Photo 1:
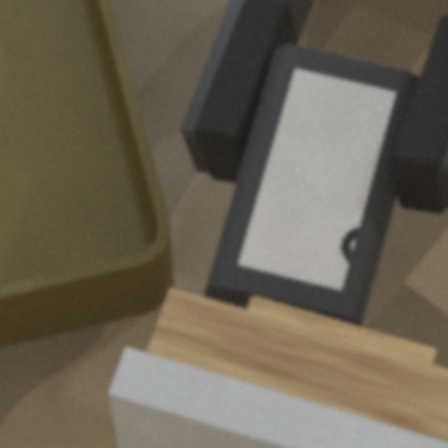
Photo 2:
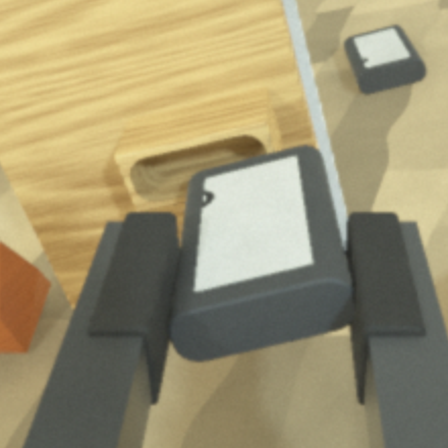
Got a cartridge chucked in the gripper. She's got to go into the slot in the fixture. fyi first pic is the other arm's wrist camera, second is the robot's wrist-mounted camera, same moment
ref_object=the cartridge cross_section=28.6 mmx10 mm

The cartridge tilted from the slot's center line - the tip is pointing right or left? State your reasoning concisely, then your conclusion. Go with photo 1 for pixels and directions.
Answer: Tip at x=281, y=315
30 mm back along its center line: x=323, y=166
If it were straight, that would be at x=330, y=170
The difference has a component of 8.0 px left
At about 5.51 px/mm, that's 8.0 / 5.51 = 1.5 mm
Its back end leans asin(1.5 / 30) = 3° that way, so its tip points right
Answer: Right
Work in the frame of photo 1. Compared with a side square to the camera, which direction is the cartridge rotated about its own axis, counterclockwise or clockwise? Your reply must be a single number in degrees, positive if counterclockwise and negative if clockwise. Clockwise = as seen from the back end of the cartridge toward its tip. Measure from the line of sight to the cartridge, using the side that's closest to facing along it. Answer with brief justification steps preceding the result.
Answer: Across its tip, its midline runs from x=205, y=297 to x=357, y=334
Square to the camera, that would run from x=205, y=294 to x=356, y=337
So it's rolled about 5° clockwise
Answer: -5
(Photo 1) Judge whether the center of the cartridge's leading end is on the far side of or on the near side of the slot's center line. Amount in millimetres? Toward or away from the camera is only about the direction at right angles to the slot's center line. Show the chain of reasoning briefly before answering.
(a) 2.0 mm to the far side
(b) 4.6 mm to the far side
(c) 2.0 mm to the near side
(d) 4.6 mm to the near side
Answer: Photo 1: tip at x=281, y=315, slot at x=340, y=340
Photo 2: tip at x=256, y=178, slot at x=199, y=169
Let g be the gap along the axis, d the offset away from photo 1's camera, and s the offset to the right in photo 1
s ≈ -11.3 mm
In photo 1 it looks 0.8 mm out along the axis: 0.9 g - 0.44 d - 0.01 s = 0.8
In photo 2 it looks -0.3 mm out along the axis: 0.47 g + 0.76 d + 0.46 s = -0.3
Solving: g = 3.0 mm, d = 4.6 mm
Answer: b
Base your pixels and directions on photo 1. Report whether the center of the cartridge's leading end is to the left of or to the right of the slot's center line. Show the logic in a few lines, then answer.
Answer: Tip at x=281, y=315, slot at x=340, y=340
Gap along the axis ≈ 3.0 mm
Pushed straight in, it lands at x=276, y=330
Its miss has a component of 64.1 px left
Scale that way ≈ 5.7 px/mm
Offset = 64.1 / 5.7 = 11.2 mm
Answer: Left
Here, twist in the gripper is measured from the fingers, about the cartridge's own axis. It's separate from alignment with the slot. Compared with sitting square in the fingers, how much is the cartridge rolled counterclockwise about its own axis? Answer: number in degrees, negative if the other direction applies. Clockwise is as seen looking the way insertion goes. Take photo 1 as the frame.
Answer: 14
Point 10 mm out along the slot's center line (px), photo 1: x=357, y=289
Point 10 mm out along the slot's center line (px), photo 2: x=195, y=192
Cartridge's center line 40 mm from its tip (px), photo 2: x=261, y=287
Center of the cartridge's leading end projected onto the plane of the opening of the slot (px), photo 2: x=257, y=171
